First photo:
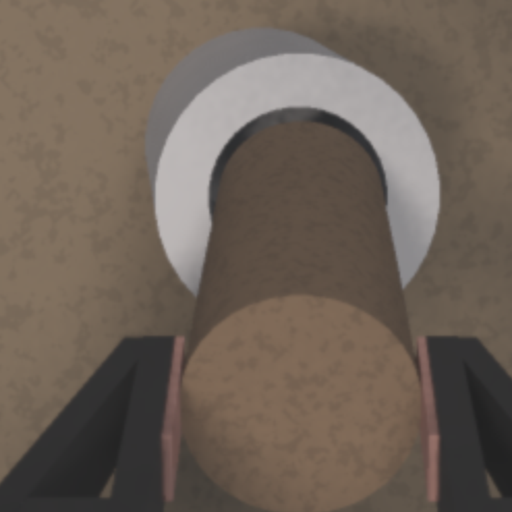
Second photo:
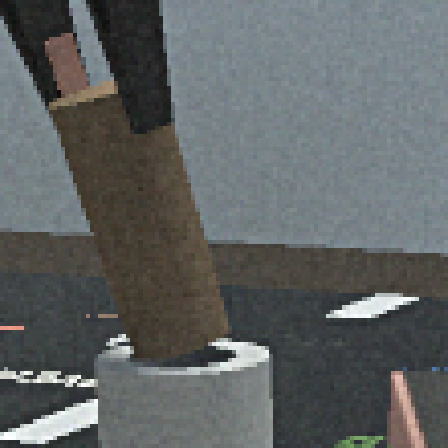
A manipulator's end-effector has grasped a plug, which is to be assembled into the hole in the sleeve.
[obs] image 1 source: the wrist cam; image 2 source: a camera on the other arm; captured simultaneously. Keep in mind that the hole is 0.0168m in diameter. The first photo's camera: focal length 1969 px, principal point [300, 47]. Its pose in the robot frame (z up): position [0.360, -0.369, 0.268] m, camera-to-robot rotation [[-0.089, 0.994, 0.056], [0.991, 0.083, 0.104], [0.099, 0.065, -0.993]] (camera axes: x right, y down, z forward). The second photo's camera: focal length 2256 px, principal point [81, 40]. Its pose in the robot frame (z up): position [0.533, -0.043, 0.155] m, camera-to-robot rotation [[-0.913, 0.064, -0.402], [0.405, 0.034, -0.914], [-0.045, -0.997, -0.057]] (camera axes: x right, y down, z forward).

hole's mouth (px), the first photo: [298, 196]
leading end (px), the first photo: [300, 198]
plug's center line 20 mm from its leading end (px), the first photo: [300, 288]
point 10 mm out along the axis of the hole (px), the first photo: [309, 212]
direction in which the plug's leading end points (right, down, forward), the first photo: [0.00, -0.30, 0.96]
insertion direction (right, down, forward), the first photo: [-0.10, -0.06, 0.99]
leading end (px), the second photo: [182, 343]
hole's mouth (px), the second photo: [182, 356]
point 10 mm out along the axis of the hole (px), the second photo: [179, 291]
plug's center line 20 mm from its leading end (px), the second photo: [143, 218]
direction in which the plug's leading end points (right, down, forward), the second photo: [0.29, 0.95, 0.08]
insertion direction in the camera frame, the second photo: [0.04, 1.00, 0.06]
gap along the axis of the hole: 2.1 mm
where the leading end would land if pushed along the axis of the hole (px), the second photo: [182, 356]
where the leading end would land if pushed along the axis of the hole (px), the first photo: [298, 195]
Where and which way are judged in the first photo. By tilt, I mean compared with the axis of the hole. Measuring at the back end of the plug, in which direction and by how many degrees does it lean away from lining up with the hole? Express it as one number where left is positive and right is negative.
+5.5°
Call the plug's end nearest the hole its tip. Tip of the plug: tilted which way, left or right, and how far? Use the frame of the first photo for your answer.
5.5° to the right
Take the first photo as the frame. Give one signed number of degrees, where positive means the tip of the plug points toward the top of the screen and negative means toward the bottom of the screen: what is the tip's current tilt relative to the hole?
13.5
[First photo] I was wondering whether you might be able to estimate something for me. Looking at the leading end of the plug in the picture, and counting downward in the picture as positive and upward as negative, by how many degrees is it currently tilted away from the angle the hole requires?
-13.5°
